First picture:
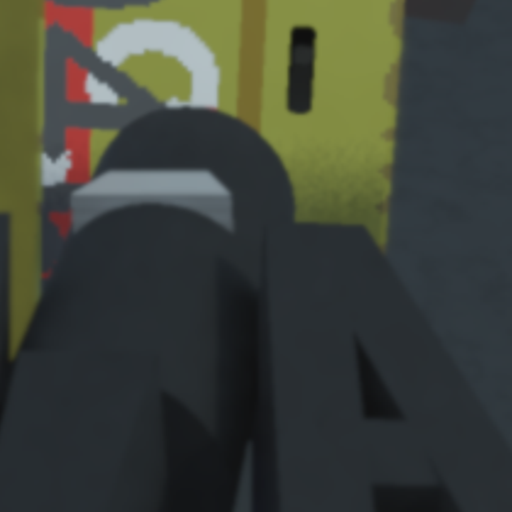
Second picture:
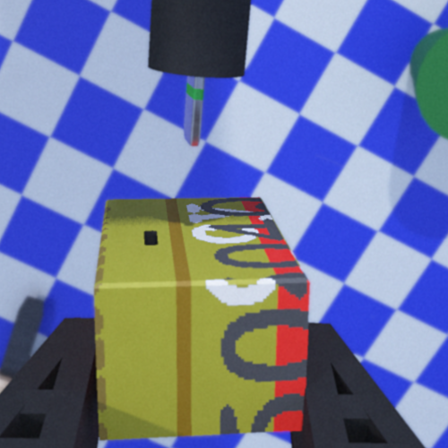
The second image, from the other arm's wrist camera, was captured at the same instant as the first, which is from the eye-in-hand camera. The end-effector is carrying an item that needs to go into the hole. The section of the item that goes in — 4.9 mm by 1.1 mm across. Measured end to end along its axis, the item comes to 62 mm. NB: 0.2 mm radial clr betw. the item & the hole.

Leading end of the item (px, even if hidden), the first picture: [212, 145]
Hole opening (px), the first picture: [301, 70]
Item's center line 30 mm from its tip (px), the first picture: [113, 455]
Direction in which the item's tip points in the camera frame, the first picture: [0.11, -0.33, 0.94]
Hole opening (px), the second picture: [150, 237]
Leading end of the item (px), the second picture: [191, 142]
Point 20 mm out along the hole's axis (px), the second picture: [147, 47]
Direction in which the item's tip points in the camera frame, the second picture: [-0.09, 0.95, 0.30]
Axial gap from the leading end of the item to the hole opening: 10.3 mm
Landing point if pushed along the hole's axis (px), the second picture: [191, 236]
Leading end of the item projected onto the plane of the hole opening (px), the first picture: [222, 68]
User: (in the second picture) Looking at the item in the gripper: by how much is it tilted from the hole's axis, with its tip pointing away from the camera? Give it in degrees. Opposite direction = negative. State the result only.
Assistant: 1
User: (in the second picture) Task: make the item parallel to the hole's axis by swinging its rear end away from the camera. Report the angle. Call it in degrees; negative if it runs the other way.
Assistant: 1
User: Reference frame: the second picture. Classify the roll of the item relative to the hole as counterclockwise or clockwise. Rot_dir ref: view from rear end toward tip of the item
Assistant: Counterclockwise
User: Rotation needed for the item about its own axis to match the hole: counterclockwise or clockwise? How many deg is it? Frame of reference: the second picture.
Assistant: Clockwise, 6 degrees
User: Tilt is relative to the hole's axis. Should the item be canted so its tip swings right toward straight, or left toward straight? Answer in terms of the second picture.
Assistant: Right
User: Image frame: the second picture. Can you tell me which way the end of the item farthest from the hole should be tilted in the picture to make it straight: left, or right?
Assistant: Left
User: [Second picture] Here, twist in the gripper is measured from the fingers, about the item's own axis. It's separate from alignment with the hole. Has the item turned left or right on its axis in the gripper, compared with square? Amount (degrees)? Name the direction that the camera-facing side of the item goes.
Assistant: Right, 6 degrees
